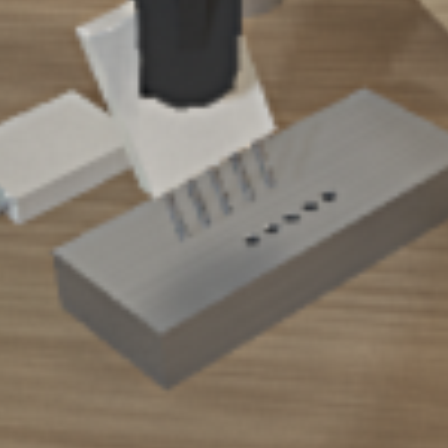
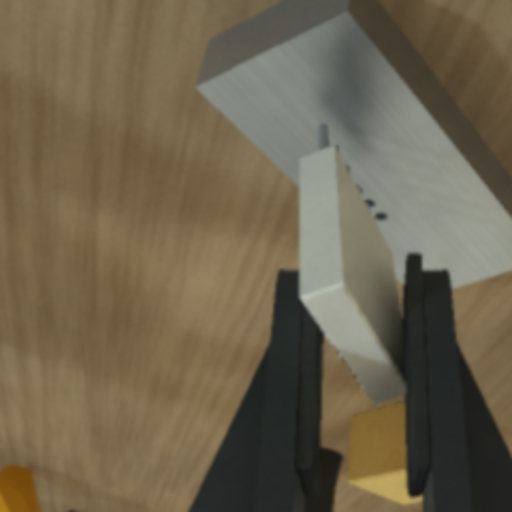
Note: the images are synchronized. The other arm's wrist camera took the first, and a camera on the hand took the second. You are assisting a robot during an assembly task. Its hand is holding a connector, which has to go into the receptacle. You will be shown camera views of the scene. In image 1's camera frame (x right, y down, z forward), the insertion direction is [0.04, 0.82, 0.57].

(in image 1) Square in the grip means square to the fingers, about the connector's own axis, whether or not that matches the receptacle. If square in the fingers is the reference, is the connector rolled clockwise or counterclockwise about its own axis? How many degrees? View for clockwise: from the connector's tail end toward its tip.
counterclockwise, 23°

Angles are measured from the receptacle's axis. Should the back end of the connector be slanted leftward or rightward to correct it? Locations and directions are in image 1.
It should be slanted rightward.

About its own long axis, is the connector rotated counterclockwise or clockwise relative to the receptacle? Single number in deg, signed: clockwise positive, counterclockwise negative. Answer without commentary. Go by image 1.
10

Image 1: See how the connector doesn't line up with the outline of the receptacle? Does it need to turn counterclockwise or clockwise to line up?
counterclockwise

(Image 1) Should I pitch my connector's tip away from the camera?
Yes.

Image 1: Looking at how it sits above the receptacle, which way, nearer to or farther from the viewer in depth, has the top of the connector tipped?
Away from the viewer

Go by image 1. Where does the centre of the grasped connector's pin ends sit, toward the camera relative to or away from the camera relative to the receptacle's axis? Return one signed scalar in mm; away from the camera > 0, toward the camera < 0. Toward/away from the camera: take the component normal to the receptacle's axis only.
-2.3

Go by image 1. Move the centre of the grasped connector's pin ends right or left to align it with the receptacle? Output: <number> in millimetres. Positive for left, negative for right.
-8.3

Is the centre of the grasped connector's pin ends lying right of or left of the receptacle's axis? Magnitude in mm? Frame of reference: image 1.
left, 8.3 mm
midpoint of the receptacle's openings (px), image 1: (291, 217)
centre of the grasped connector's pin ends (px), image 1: (228, 211)
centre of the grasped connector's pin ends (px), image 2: (344, 168)
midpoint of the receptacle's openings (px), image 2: (355, 191)
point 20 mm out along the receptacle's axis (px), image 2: (349, 311)
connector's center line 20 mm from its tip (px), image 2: (353, 270)
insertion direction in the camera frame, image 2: [0.04, -0.69, 0.72]
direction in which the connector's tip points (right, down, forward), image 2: [-0.07, -0.49, 0.87]
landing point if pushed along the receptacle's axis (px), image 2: (345, 151)
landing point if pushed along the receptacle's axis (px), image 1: (230, 230)

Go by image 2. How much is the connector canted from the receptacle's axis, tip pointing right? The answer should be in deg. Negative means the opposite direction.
-5

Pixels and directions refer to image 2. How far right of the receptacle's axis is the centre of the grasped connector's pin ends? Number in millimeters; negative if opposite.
-1.7
